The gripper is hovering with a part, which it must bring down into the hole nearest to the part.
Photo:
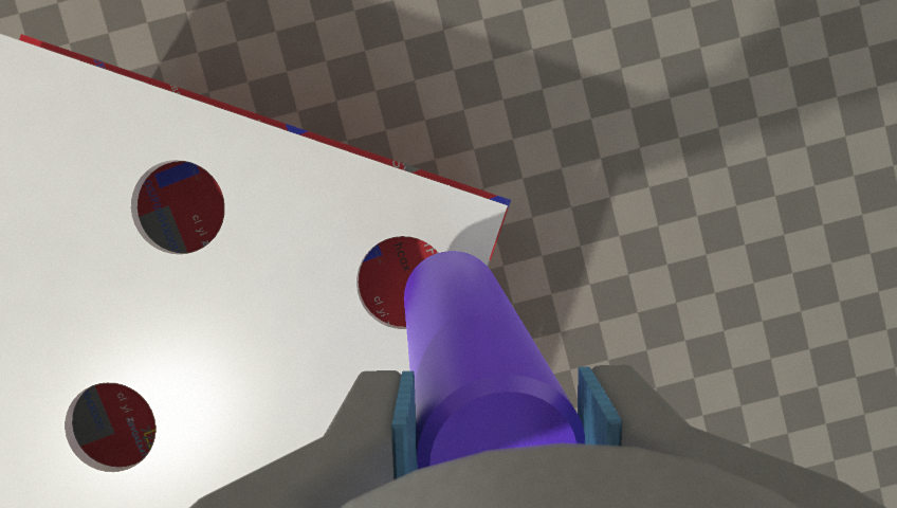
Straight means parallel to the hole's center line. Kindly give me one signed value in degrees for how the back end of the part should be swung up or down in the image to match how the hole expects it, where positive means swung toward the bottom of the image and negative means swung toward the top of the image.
-9°
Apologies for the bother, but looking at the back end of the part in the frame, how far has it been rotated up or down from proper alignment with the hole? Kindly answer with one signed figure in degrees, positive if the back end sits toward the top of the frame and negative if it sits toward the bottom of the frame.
-9°
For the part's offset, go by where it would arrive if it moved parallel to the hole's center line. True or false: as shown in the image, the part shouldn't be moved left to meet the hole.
False
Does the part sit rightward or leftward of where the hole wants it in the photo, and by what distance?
Rightward, 15.5 mm
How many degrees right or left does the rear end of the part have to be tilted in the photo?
5° left.
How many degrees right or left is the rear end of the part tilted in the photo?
5° right.
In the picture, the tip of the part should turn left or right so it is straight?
right
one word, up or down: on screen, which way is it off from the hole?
down
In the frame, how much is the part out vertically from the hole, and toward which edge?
1.8 mm, toward the bottom edge
